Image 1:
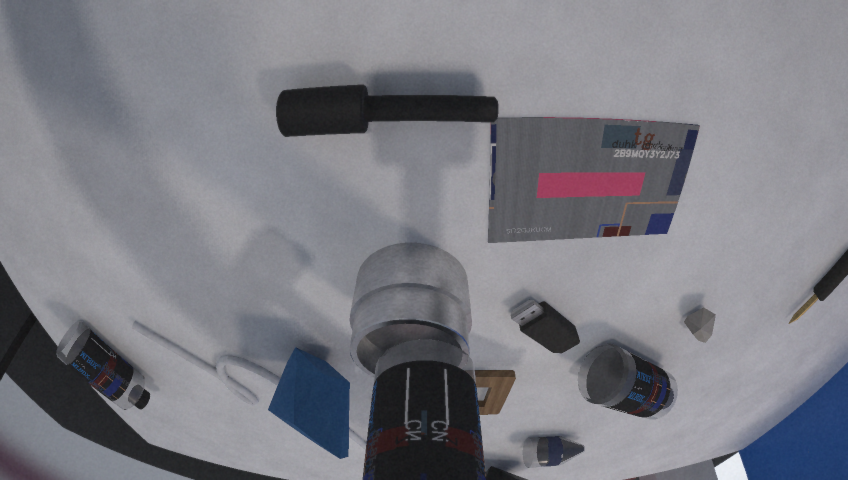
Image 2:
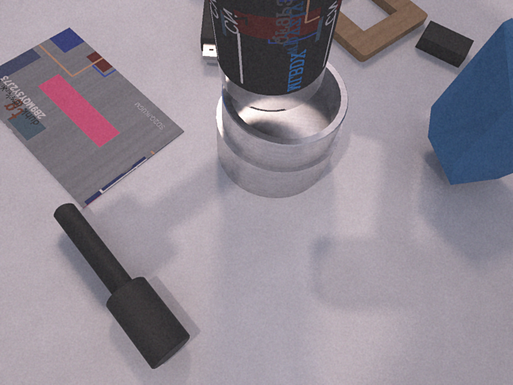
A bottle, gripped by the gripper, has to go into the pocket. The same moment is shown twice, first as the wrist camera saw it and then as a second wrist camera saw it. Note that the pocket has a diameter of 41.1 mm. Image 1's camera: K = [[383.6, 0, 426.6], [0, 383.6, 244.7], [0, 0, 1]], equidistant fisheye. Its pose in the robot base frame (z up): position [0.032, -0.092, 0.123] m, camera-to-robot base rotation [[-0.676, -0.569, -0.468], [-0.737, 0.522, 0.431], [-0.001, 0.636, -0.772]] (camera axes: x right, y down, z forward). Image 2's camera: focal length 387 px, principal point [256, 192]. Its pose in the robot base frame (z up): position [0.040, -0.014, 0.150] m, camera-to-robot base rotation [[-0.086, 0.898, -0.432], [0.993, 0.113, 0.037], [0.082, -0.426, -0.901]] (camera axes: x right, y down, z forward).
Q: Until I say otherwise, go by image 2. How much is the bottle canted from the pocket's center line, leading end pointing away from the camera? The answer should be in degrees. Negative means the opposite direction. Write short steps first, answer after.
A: If it were straight, the bottle would be seen about 43° from end-on
It's seen about 38° from end-on
Its tail end leans 43 - 38 = 5° nearer to the camera, so its leading end points further from the camera
So: 5
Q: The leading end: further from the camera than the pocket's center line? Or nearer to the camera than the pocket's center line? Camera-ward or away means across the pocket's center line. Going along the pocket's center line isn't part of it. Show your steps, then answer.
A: Image 2: leading end at [271, 70], pocket at [285, 91]
Image 1: leading end at [425, 368], pocket at [409, 356]
Let g be the gap along the axis, d the offset away from image 2's camera, and s the offset to the right in image 2
s ≈ -6.4 mm
In image 2 it looks 5.8 mm out along the axis: 0.65 g + 0.76 d + 0.03 s = 5.8
In image 1 it looks 5.9 mm across the axis (right is positive): 0.65 d - 0.76 s = 5.9
Solving: g = 7.4 mm, d = 1.6 mm
So: Further
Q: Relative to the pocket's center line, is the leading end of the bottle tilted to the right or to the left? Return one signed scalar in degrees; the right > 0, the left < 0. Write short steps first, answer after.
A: Leading end at [271, 70]
20 mm back along its center line: [273, 27]
If it were straight, that would be at [279, 23]
The difference has a component of 5.0 px to the left
At about 3.31 px/mm, that's 5.0 / 3.31 = 1.5 mm
Its tail end leans asin(1.5 / 20) = 4° that way, so its leading end points to the right
So: 4
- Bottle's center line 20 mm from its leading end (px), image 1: [424, 414]
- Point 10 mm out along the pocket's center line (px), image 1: [408, 378]
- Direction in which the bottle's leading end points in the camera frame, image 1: [0.00, -0.53, 0.85]
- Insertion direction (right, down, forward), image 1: [0.00, -0.64, 0.77]
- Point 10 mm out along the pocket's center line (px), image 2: [290, 71]
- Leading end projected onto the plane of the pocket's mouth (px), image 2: [269, 84]
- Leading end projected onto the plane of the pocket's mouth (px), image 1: [425, 352]
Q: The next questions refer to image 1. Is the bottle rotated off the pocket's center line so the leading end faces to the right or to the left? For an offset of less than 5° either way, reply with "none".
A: none
